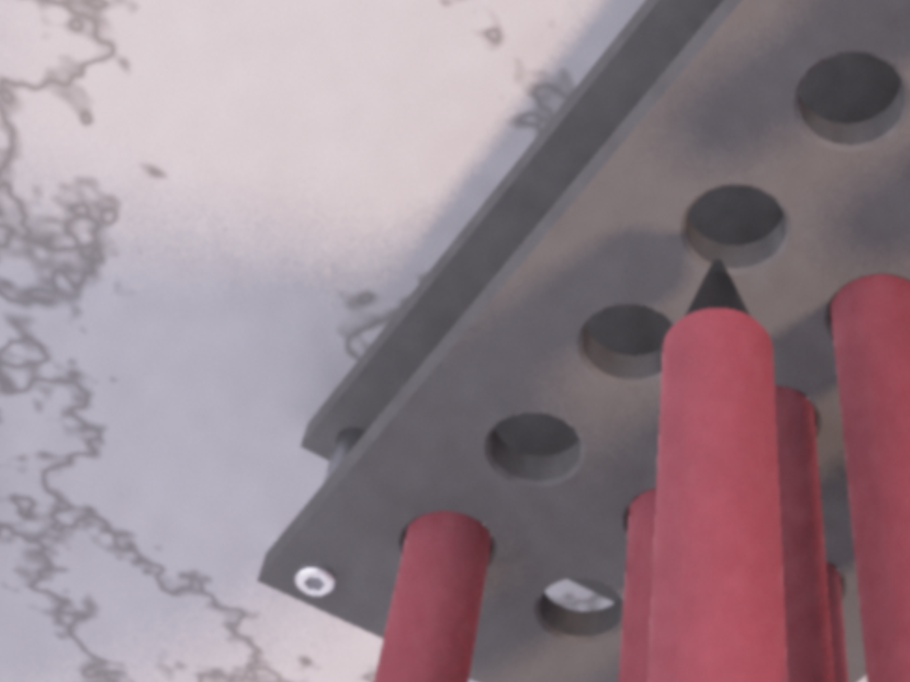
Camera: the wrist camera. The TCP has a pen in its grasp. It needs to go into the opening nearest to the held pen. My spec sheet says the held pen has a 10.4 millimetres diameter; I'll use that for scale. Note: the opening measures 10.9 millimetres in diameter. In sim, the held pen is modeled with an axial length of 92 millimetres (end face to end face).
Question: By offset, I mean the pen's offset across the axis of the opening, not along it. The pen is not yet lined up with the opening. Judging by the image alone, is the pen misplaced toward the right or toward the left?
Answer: Toward the left
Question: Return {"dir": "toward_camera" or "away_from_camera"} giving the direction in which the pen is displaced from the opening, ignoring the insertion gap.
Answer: {"dir": "toward_camera"}
